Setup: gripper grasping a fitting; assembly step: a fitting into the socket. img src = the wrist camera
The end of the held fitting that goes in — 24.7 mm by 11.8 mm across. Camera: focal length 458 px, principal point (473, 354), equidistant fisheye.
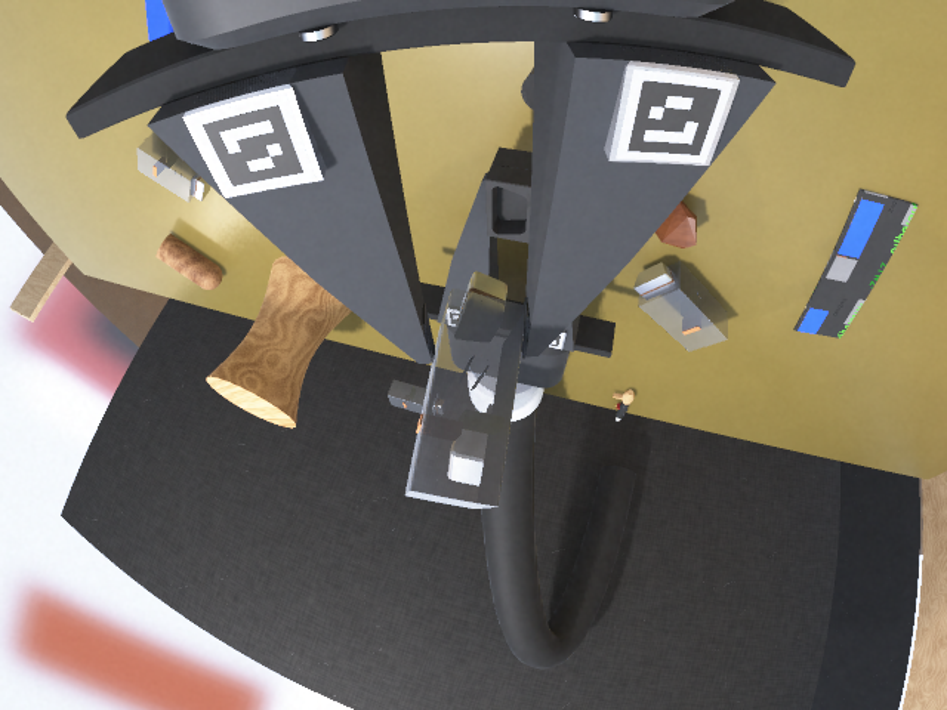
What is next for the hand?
Tilt the fitting's rear end 7 deg left and 5 deg closer to the camera, pivoting on its tip. Twist it 15 deg counterclockwise, as seen from its rear end. Move the fitting 16 mm farther from the camera. Then guide it straight in.
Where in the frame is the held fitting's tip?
(484, 293)
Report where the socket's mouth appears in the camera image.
(509, 213)
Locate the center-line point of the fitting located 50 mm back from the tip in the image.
(456, 446)
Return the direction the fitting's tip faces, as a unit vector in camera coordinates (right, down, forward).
[0.17, -0.91, 0.37]
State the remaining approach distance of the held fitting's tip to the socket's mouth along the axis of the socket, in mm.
54 mm
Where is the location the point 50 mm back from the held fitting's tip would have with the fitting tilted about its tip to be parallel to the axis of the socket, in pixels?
(437, 437)
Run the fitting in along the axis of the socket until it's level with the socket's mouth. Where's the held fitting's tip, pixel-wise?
(519, 187)
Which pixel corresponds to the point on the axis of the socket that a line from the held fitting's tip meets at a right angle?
(474, 317)
